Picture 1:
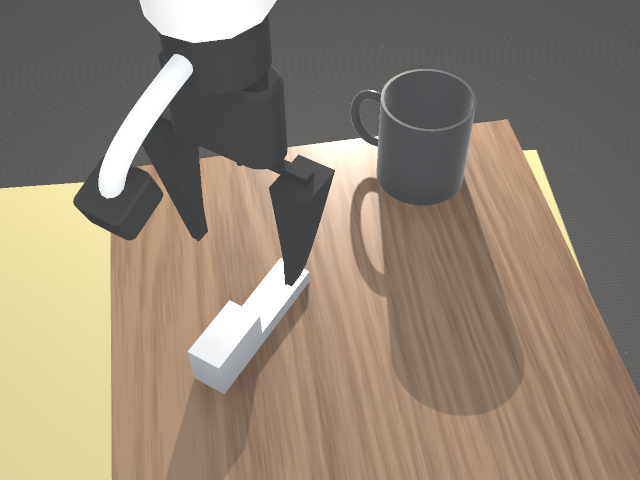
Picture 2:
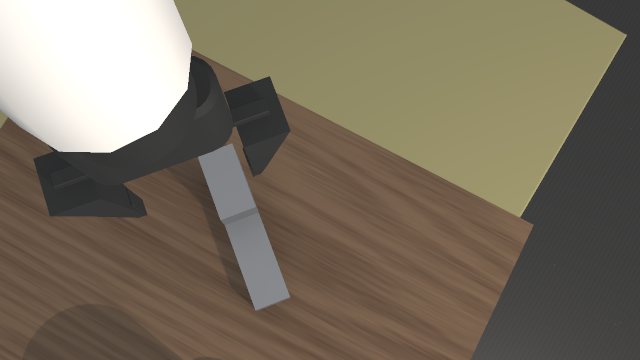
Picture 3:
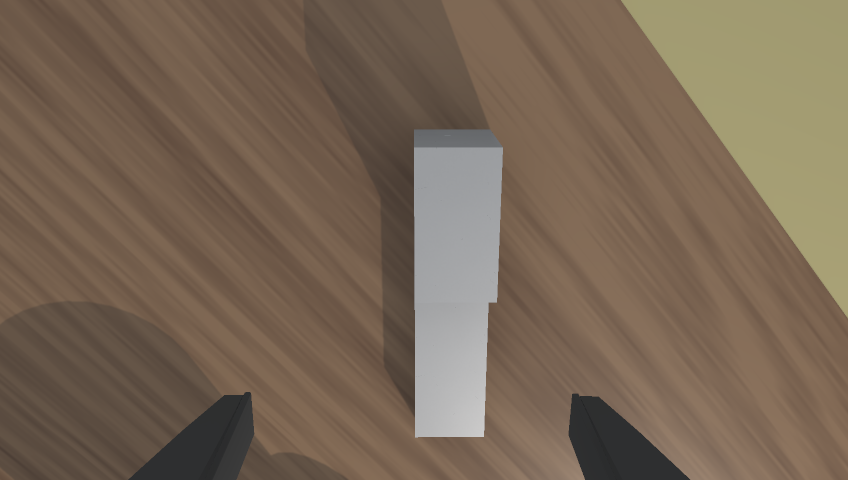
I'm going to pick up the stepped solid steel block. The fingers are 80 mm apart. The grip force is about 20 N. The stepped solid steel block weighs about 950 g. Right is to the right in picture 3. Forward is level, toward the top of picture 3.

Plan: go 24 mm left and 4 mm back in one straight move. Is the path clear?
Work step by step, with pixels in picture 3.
Path of the gripper's tip: [412, 413] to [317, 428]
Height above the table: 133 mm to 133 mm
Nothing is in the way.
Answer: Yes
